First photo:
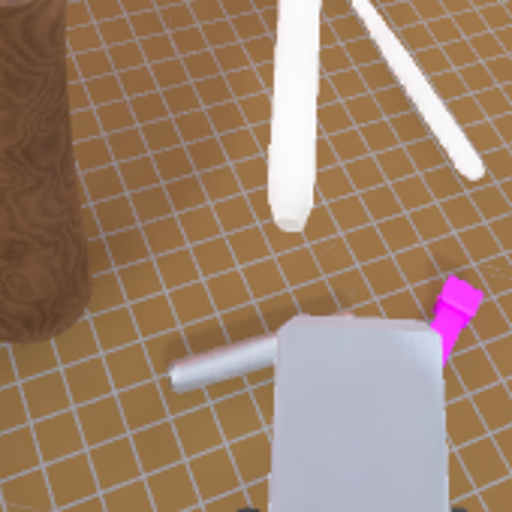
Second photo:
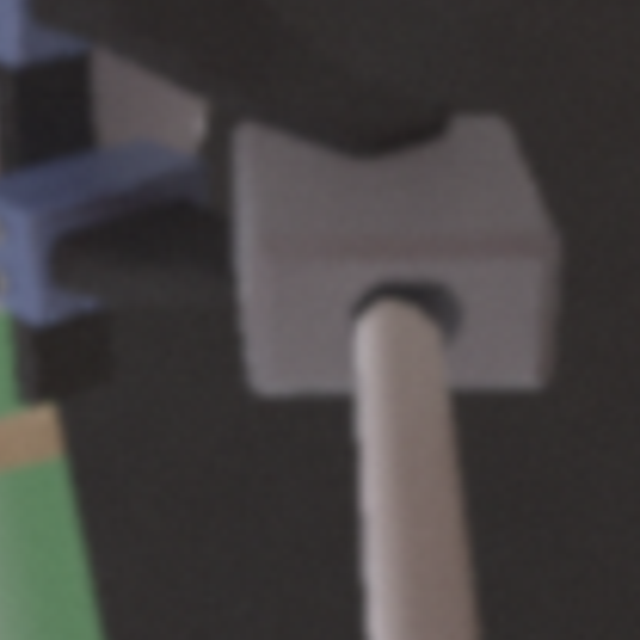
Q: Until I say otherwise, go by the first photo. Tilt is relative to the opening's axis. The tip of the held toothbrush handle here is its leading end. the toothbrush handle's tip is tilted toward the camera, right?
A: no

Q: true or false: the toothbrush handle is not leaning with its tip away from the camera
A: false

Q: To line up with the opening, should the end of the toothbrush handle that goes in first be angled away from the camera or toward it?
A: toward

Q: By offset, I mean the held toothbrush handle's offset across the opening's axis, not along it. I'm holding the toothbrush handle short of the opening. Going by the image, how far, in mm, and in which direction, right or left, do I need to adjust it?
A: 9.2 mm, right

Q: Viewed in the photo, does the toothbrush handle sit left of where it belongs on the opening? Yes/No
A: Yes

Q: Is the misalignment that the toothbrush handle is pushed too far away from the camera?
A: No

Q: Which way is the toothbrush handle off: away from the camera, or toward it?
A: toward

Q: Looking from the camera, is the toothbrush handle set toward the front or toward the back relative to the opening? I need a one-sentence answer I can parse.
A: It is set toward the front.
